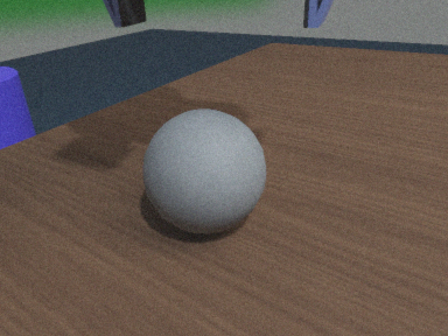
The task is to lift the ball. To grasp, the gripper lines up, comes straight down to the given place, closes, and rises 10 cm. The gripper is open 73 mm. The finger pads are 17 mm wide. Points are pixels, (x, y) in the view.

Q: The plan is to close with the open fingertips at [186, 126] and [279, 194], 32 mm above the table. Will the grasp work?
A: Yes
